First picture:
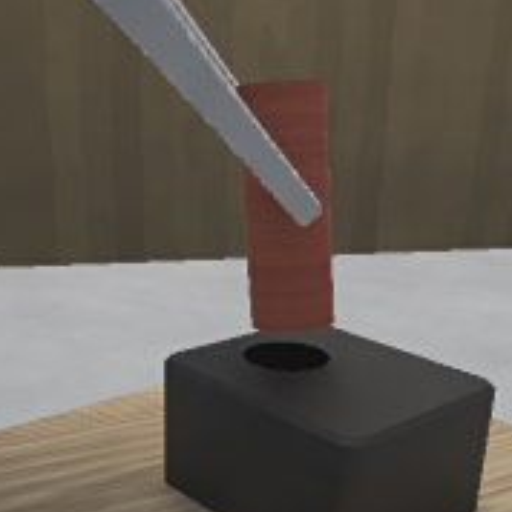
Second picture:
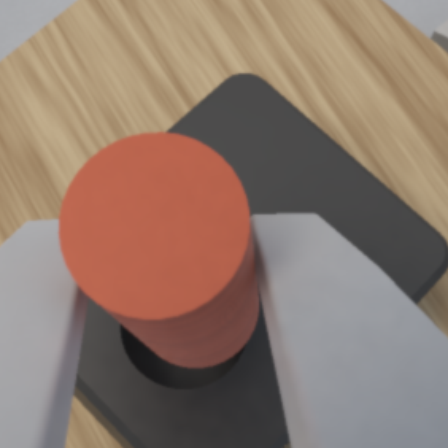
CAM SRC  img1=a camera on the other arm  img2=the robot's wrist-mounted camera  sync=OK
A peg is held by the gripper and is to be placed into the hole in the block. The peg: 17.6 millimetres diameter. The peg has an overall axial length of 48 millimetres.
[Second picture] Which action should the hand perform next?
Swing the peg's rear end 6 deg right and 6 deg toward the top of the picture, pivoting on its bottom. Move the peg 0.17 cm left and 0.10 cm toward the bottom of the picture. Then push it straight in.
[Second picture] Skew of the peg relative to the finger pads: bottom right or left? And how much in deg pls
6 deg right
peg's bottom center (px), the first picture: [292, 323]
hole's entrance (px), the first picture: [286, 355]
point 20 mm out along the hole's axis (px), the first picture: [291, 265]
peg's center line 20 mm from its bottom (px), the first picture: [287, 228]
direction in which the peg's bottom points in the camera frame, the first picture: [0.06, 0.96, 0.29]
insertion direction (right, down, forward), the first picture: [-0.05, 0.92, 0.38]
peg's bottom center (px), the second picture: [196, 304]
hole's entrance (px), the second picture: [184, 324]
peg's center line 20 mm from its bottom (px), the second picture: [182, 278]
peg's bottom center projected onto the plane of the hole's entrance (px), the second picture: [195, 318]
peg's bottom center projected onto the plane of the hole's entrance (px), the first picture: [290, 358]
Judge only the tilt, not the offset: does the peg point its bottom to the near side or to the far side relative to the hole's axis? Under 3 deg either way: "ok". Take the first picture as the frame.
near side
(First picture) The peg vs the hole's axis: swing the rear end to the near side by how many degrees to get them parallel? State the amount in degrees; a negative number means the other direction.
5
